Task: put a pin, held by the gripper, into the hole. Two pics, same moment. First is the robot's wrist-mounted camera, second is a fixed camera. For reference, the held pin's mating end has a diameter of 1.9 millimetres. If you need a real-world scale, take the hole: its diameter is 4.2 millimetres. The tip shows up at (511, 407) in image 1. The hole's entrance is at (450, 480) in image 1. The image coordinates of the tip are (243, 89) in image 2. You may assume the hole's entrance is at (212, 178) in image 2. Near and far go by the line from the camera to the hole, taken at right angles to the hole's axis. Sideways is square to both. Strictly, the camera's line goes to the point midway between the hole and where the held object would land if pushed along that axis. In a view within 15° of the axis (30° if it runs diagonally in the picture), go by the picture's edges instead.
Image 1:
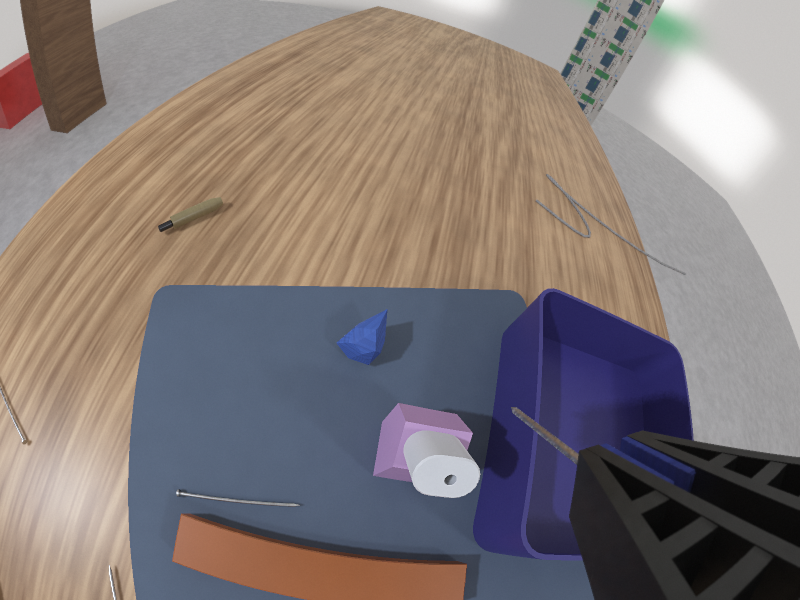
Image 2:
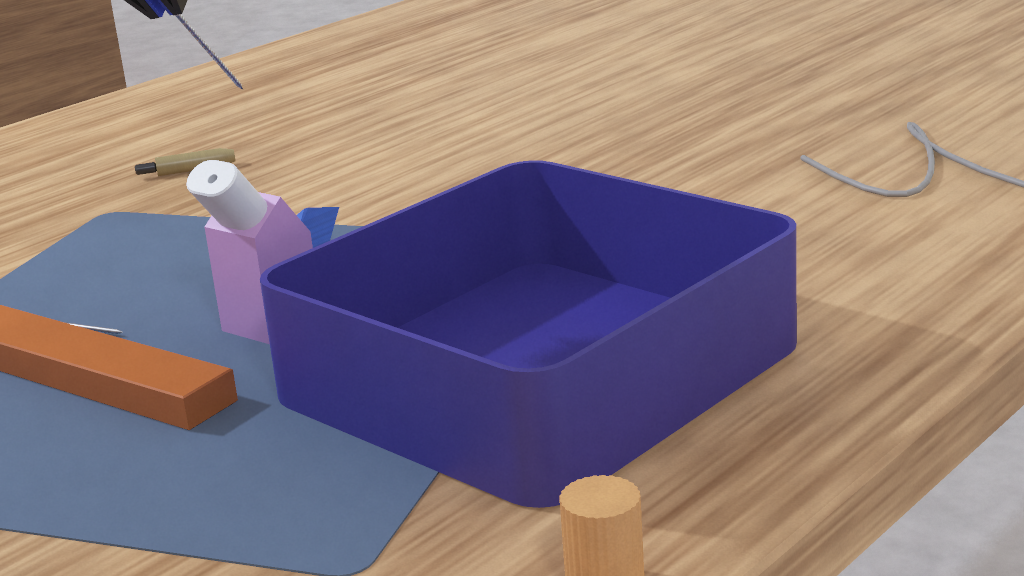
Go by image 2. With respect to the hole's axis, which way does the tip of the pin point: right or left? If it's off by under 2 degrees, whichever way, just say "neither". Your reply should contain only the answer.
neither
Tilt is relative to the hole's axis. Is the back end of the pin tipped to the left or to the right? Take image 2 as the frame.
left
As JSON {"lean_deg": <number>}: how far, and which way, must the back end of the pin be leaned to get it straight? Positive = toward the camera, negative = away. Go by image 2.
{"lean_deg": 2}
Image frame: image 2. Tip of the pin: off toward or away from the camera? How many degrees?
Toward, 2°
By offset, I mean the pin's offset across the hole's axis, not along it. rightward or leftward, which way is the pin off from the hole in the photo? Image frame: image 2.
rightward
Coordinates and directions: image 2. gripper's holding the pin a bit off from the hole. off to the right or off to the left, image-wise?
to the right
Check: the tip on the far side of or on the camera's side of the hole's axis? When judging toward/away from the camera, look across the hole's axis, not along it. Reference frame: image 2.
far side
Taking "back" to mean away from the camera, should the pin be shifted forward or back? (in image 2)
forward
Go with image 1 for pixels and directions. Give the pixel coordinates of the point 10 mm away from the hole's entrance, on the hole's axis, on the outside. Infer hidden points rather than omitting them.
(458, 495)
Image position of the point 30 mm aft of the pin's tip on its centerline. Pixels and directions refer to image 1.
(564, 449)
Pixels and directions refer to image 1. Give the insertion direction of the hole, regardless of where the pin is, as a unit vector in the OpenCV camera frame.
[-0.12, -0.01, 0.99]
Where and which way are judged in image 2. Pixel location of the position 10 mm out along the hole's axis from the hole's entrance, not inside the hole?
(197, 162)
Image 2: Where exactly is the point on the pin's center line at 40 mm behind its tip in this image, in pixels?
(180, 18)
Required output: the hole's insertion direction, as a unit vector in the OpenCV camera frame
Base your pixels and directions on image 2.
[0.39, 0.55, 0.74]
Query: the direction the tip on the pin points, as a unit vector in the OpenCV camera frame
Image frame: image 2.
[0.43, 0.55, 0.72]
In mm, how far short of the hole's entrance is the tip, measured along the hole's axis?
14.9 mm
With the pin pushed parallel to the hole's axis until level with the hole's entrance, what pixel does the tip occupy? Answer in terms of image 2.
(263, 114)
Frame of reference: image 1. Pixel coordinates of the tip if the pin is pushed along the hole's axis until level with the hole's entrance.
(491, 393)
